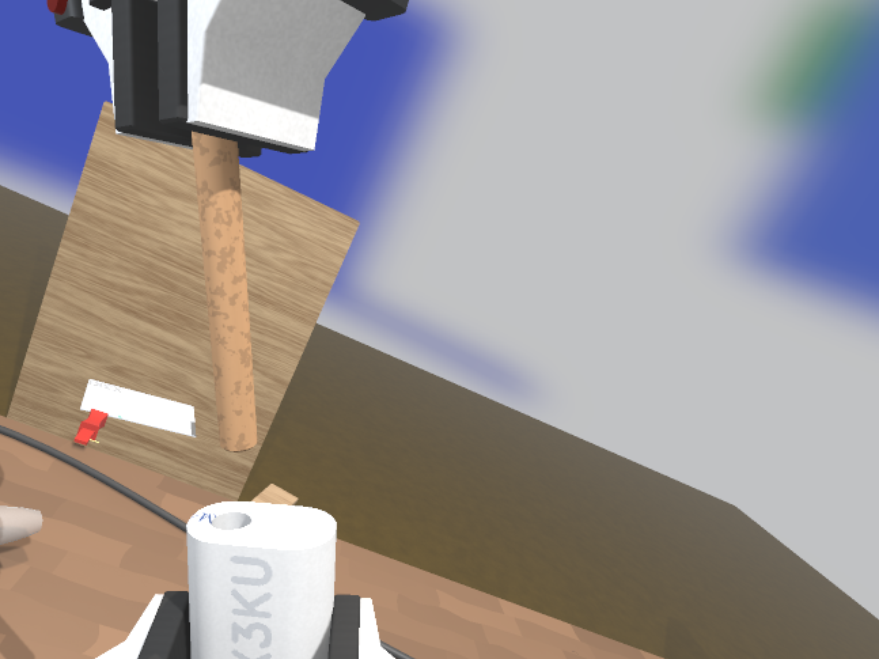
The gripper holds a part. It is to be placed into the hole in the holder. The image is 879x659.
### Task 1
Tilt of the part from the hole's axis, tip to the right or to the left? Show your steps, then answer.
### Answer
Tip at (239, 444)
50 mm back along its center line: (219, 193)
If it were straight, that would be at (236, 193)
The difference has a component of 17.0 px to the left
At about 5.68 px/mm, that's 17.0 / 5.68 = 3.0 mm
Its back end leans asin(3.0 / 50) = 3° that way, so its tip points to the right
Answer: Right

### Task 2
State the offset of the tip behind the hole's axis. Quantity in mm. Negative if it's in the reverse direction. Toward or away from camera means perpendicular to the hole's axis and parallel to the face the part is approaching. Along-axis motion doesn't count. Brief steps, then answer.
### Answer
Tip at (239, 444), hole at (231, 518)
Gap along the axis ≈ 14.7 mm
Pushed straight in, it lands at (239, 509)
Its miss has a component of 9.2 px away from the viewer
Scale that way ≈ 2.27 px/mm
Offset = 9.2 / 2.27 = 4.1 mm
Answer: +4.1

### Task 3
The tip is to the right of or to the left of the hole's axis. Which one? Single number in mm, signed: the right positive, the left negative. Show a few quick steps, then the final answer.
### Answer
Tip at (239, 444), hole at (231, 518)
Gap along the axis ≈ 14.7 mm
Pushed straight in, it lands at (239, 509)
Its miss has a component of 8.3 px to the right
Scale that way ≈ 4.91 px/mm
Offset = 8.3 / 4.91 = 1.7 mm
Answer: +1.7

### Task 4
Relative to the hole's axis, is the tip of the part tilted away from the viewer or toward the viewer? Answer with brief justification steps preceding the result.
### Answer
If it were straight, the part would be seen about 69° from end-on
It's seen about 63° from end-on
Its back end leans 69 - 63 = 6° toward the viewer, so its tip points away from the viewer
Answer: Away
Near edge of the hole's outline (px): (231, 528)
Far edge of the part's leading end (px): (238, 437)
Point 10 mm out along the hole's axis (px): (230, 474)
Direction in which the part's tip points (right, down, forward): [-0.01, 0.94, 0.35]
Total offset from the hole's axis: 4.4 mm
